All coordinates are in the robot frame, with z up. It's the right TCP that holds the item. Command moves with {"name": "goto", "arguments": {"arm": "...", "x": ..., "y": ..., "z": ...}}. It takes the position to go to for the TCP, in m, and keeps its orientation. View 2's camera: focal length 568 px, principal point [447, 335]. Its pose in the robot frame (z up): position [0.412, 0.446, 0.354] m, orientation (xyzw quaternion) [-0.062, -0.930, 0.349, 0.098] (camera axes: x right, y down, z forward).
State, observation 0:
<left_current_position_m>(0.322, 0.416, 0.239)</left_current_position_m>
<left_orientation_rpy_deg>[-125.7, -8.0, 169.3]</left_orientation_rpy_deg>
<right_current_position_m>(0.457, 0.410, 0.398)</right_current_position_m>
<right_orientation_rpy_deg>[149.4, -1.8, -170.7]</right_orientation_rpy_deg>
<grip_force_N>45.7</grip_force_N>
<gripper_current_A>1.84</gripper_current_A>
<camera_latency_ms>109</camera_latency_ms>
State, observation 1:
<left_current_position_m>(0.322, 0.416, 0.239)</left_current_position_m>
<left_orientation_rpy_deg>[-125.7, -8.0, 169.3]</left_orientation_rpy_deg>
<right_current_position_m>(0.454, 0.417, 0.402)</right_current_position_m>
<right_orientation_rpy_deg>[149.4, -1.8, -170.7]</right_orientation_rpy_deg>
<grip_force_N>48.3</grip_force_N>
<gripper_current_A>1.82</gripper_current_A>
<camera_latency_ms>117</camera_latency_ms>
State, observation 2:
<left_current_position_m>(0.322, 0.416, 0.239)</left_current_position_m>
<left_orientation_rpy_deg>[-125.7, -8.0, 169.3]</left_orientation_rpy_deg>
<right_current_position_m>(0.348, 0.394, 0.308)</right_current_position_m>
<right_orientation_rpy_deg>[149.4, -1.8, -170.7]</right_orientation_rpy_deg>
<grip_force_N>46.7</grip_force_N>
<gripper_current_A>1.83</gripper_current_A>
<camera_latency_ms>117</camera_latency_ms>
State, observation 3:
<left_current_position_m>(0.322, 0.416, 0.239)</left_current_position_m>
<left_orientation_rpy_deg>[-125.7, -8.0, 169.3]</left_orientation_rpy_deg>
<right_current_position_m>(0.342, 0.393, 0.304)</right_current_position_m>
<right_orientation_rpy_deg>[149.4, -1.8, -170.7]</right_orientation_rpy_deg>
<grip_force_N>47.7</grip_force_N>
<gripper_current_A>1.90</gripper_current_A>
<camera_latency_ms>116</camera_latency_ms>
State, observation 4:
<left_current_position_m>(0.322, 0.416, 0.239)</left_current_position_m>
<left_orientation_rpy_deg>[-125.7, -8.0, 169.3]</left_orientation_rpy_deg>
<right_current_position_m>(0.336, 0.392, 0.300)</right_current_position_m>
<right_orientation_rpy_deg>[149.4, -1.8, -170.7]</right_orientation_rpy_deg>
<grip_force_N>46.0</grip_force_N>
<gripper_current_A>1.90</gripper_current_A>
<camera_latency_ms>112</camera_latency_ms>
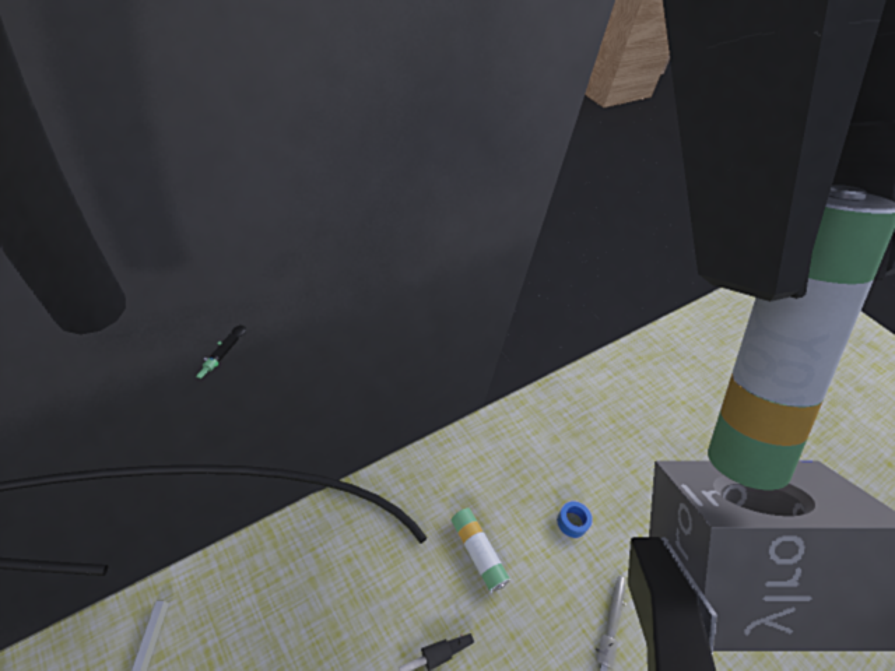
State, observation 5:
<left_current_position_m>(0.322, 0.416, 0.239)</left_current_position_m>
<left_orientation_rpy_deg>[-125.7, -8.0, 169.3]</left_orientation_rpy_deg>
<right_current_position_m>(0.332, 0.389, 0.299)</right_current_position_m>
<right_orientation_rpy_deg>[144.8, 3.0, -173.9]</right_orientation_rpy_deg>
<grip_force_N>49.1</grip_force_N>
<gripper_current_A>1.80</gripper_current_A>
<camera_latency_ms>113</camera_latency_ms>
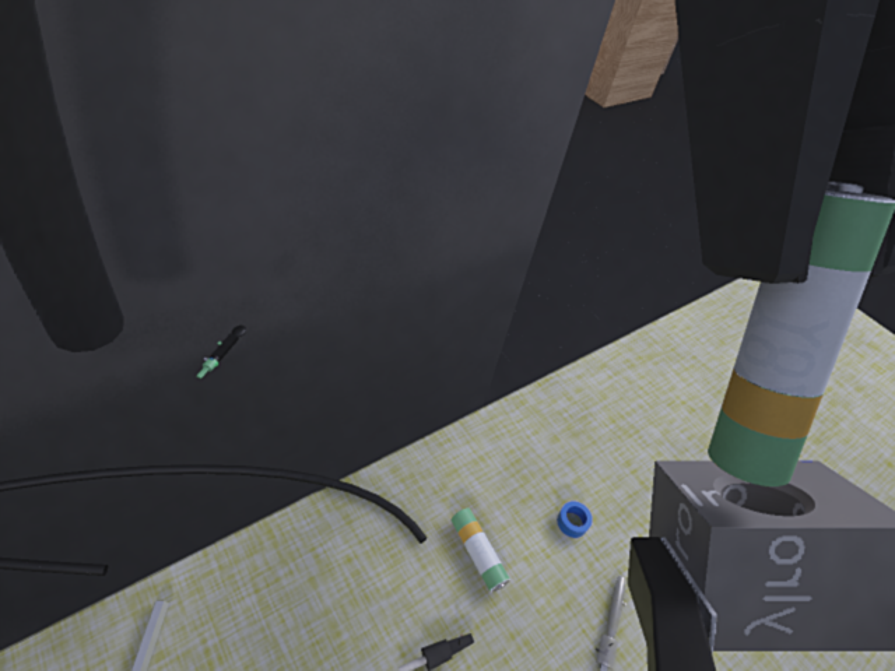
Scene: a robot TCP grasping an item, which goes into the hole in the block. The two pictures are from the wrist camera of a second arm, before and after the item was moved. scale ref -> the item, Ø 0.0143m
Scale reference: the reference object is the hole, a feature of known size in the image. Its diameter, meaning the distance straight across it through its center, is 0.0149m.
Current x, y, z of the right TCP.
(0.332, 0.389, 0.299)
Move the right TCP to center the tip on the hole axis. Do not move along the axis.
{"name": "goto", "arguments": {"arm": "right", "x": 0.324, "y": 0.386, "z": 0.296}}
